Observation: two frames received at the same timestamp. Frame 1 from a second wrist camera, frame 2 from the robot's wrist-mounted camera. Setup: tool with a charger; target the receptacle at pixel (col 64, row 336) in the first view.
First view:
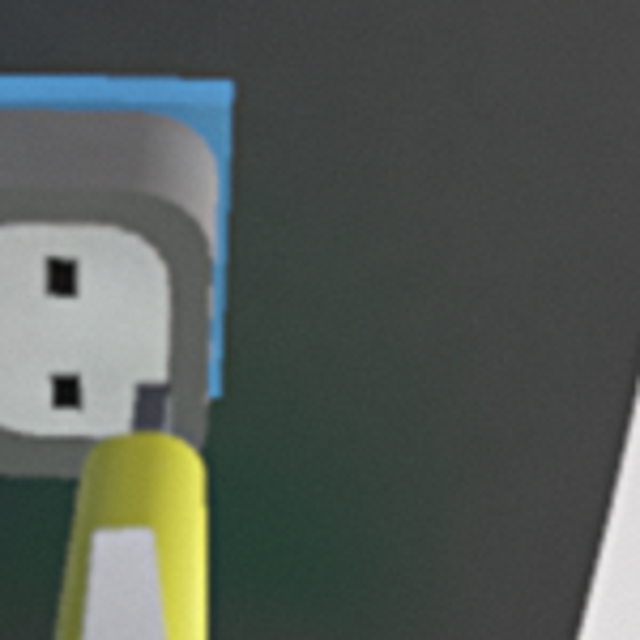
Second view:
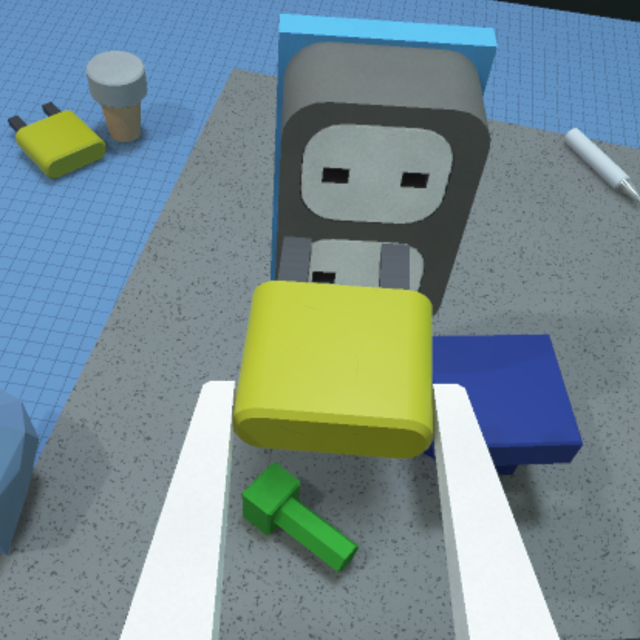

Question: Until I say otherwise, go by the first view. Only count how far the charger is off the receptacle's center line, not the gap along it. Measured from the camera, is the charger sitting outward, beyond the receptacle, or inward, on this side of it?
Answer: Inward

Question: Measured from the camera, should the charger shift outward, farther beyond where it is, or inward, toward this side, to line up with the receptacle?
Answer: Outward

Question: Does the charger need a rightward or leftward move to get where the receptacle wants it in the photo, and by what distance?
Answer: Leftward, 15.5 mm

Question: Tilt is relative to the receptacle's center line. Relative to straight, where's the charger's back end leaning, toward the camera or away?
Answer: It's leaning toward the camera.

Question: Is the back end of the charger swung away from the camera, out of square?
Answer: No

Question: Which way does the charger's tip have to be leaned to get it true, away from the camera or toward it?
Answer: Toward

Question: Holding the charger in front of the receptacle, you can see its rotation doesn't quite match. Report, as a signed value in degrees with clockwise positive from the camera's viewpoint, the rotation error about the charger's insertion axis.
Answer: -3 degrees

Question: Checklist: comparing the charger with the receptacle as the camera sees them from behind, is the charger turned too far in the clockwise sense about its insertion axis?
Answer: No
